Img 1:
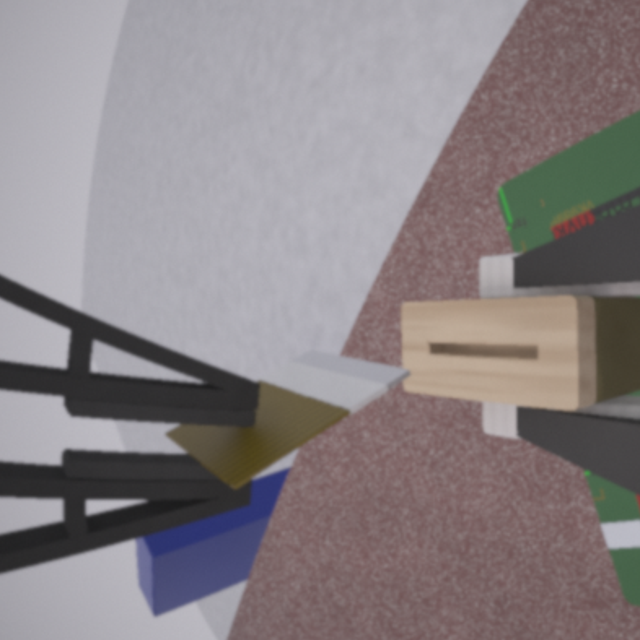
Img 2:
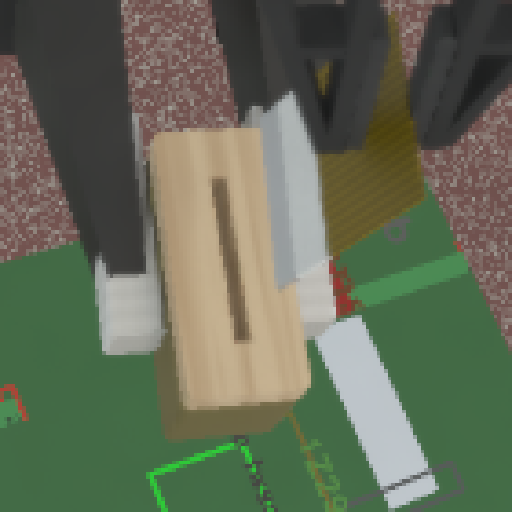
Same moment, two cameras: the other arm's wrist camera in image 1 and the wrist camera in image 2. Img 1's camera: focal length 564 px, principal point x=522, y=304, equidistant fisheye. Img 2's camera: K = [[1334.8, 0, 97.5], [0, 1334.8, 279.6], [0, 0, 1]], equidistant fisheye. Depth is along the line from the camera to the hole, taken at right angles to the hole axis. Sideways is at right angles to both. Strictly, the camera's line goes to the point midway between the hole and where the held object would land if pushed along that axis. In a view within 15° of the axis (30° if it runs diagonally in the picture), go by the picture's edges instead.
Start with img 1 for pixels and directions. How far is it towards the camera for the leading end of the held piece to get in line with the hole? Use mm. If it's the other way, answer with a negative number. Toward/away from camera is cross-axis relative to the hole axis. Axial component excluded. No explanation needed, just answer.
2

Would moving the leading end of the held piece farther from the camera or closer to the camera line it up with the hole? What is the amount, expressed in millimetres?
closer, 2 mm

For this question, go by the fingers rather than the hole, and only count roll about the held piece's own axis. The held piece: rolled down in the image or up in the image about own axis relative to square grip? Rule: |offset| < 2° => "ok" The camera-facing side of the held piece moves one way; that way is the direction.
ok

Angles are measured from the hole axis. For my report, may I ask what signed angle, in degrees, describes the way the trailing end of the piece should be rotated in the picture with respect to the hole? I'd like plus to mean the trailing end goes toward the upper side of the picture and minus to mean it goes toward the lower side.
+21.8°
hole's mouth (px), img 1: x=477, y=350
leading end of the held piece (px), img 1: x=355, y=361
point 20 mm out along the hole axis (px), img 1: x=380, y=359
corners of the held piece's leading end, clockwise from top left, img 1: x=312, y=349, x=408, y=369, x=410, y=375, x=313, y=354
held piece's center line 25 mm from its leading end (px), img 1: x=203, y=452
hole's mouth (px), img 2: x=230, y=257
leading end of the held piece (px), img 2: x=270, y=201
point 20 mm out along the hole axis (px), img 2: x=261, y=195
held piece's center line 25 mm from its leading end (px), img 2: x=401, y=106
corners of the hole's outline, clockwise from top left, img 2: x=210, y=176, x=225, y=176, x=251, y=340, x=235, y=342
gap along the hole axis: 23 mm
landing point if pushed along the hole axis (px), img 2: x=234, y=271
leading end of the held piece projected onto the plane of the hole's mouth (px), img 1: x=468, y=351

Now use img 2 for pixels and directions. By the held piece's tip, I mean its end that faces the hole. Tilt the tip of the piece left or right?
Right

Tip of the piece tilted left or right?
Left

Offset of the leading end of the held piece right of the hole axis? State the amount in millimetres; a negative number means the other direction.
1

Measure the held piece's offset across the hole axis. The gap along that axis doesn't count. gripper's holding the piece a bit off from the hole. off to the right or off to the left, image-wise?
to the right
